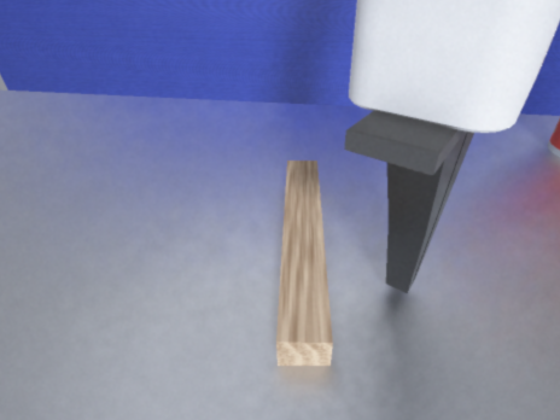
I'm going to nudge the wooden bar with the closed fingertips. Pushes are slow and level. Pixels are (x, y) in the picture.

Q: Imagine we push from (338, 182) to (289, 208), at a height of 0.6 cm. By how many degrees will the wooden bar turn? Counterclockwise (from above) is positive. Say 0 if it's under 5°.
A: 21
